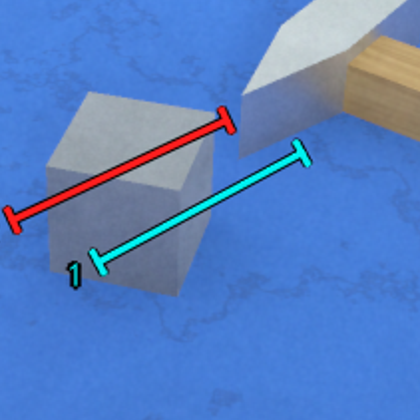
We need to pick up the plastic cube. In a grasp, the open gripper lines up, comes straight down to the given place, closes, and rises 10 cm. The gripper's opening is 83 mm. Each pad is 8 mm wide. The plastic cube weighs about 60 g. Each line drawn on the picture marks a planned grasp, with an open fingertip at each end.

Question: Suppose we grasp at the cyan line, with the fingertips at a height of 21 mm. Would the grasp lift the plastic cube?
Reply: No
